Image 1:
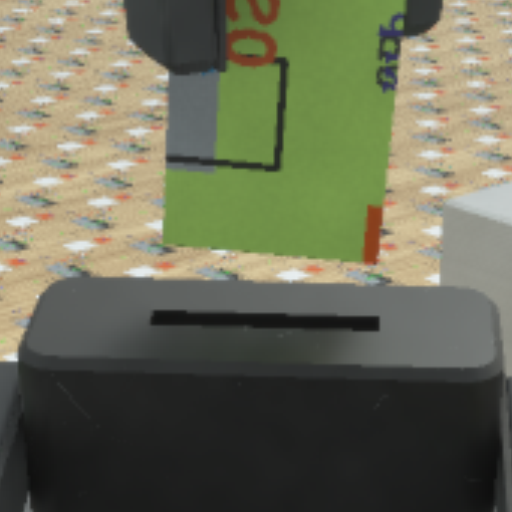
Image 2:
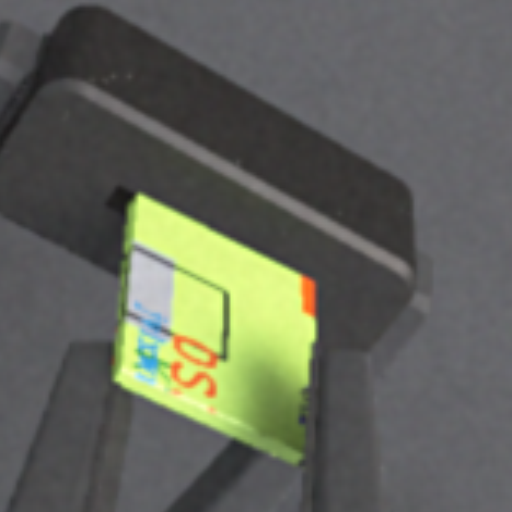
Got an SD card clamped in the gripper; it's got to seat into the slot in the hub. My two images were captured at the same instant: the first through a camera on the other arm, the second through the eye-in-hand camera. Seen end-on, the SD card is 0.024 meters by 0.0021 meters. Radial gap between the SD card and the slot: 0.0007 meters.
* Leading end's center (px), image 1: (270, 251)
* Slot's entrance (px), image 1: (265, 320)
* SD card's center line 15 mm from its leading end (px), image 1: (279, 126)
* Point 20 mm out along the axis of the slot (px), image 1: (264, 151)
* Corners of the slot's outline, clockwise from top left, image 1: (153, 309), (379, 316), (379, 331), (148, 324)
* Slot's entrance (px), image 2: (202, 244)
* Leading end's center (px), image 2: (222, 244)
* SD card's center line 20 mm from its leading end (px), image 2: (219, 350)
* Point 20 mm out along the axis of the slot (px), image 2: (189, 339)
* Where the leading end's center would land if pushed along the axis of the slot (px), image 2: (225, 216)
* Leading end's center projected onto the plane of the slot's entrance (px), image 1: (271, 300)
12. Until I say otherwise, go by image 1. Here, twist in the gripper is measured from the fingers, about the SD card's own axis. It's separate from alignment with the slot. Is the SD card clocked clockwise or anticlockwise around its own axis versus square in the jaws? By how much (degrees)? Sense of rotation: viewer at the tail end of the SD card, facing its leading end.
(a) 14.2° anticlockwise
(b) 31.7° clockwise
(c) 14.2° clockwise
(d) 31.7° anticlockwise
b
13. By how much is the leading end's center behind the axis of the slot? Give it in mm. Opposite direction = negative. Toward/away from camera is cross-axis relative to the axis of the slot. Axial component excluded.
+5.0
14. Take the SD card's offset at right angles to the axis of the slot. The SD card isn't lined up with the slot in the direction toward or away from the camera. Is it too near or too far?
Too far
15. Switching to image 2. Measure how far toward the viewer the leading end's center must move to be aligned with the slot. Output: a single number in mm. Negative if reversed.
-4.4
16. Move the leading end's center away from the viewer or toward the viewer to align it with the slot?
Away
